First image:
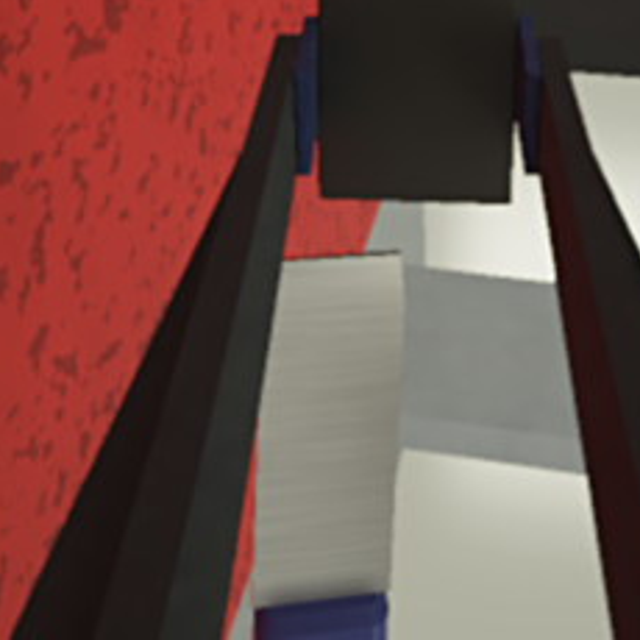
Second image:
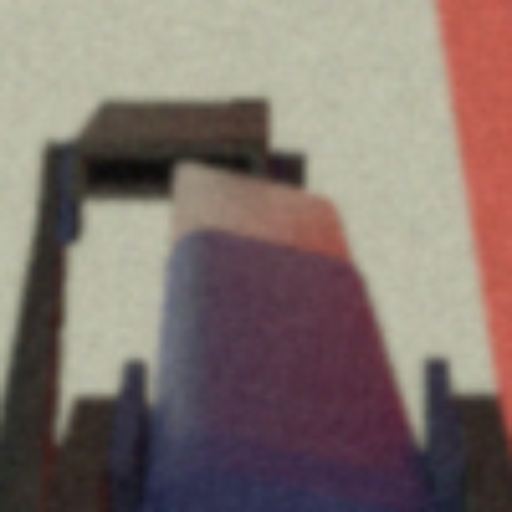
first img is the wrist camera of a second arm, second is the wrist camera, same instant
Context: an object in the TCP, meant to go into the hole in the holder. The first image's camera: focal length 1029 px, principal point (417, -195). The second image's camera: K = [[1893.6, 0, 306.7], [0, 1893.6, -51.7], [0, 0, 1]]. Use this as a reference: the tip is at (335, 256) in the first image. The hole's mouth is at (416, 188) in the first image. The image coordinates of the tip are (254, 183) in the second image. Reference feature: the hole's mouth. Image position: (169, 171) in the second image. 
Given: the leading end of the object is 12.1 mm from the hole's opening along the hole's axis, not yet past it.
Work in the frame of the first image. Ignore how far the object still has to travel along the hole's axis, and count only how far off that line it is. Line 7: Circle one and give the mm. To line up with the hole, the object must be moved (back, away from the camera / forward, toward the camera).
Forward, toward the camera, 1.4 mm

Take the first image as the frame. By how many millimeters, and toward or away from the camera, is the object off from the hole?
1.4 mm away from the camera.

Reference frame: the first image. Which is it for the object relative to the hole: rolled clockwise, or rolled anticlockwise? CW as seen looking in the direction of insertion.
clockwise

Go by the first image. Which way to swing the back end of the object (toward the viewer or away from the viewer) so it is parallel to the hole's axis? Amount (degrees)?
away, 1°

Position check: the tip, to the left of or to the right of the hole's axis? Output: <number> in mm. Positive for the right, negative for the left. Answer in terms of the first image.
-12.8

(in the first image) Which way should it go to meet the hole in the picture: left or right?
Right

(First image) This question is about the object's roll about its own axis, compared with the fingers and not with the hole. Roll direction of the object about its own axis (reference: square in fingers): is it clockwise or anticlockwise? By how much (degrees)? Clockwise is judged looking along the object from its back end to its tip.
clockwise, 14°

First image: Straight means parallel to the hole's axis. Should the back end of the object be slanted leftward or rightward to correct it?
It should be slanted rightward.
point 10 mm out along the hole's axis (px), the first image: (415, 248)
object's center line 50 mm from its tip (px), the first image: (323, 542)
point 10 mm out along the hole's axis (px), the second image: (165, 182)
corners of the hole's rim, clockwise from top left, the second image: (87, 158), (251, 157), (251, 184), (87, 185)
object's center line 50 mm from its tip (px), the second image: (263, 265)
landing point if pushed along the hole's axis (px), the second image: (255, 169)
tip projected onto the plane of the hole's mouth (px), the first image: (335, 185)
